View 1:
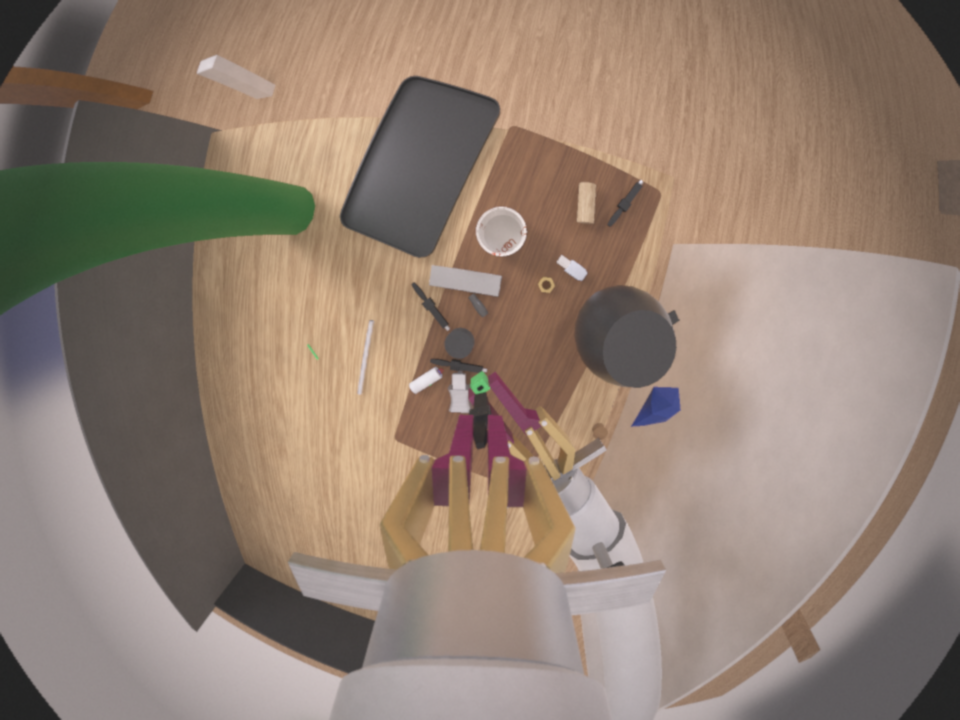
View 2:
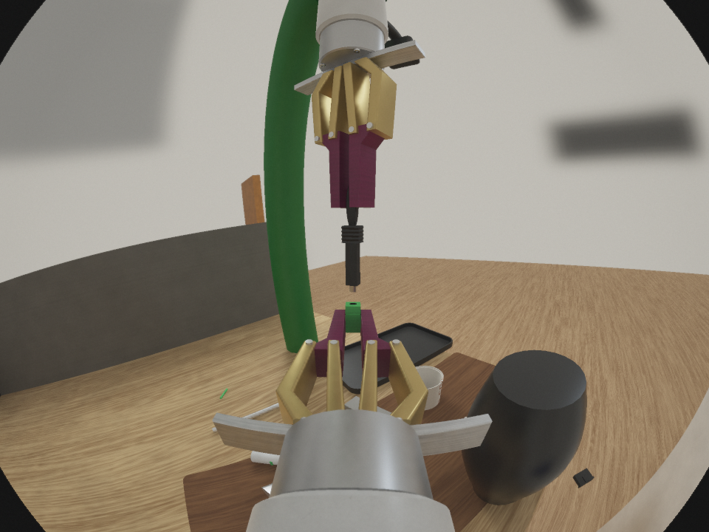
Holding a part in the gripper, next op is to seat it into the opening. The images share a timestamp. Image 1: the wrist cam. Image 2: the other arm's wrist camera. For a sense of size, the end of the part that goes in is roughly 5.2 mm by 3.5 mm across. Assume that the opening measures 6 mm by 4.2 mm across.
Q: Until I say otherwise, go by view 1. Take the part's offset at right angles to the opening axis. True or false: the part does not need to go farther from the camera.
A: True
